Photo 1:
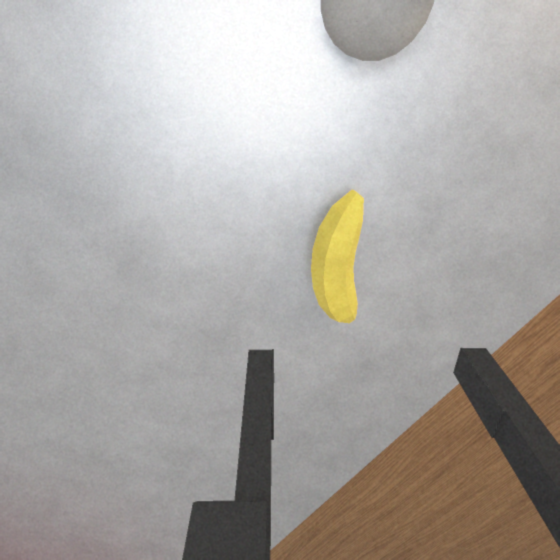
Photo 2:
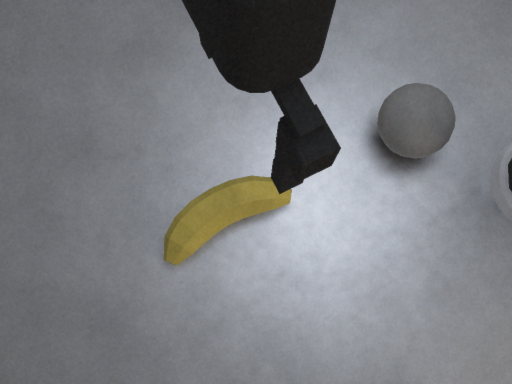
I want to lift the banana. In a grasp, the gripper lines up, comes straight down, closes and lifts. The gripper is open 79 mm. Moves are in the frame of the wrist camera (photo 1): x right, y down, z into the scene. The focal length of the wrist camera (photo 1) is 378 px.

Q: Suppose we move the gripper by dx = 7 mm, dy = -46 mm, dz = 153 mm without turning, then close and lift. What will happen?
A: It's held firmly, and lifts cleanly.

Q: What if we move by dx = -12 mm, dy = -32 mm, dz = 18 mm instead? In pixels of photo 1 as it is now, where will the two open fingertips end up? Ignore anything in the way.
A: (250, 287) and (414, 286)

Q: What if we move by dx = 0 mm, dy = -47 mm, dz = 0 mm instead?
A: (274, 252) and (456, 251)

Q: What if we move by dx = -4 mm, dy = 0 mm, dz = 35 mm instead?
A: (267, 347) and (418, 346)

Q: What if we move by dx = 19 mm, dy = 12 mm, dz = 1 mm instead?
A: (318, 388) and (499, 386)

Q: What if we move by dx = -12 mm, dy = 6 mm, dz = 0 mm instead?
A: (245, 376) and (428, 374)

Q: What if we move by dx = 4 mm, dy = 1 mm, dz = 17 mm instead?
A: (283, 356) and (448, 355)

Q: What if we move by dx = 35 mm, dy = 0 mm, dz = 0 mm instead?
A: (355, 361) and (536, 360)

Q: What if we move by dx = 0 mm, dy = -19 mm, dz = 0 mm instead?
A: (273, 317) and (455, 315)
